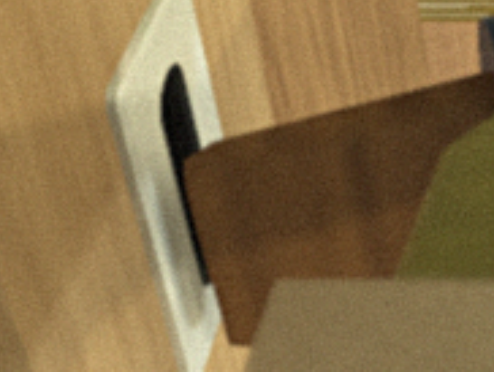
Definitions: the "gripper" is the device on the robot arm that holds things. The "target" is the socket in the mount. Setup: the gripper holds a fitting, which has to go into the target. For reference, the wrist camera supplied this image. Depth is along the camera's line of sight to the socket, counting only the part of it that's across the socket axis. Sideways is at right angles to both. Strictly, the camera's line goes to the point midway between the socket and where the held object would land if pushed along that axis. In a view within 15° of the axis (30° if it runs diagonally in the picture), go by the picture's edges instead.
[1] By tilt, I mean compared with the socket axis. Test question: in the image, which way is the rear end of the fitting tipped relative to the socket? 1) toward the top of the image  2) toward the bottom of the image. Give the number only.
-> 1
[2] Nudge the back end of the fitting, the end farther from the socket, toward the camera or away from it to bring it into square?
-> Toward the camera
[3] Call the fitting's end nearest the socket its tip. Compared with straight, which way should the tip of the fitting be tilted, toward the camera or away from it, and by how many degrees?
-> Away from the camera, 12°
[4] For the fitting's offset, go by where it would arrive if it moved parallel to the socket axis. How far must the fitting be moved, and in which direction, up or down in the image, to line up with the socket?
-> 5.4 mm up
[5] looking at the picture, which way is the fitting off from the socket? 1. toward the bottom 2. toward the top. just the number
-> 1
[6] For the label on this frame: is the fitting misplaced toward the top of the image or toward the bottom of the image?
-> Bottom
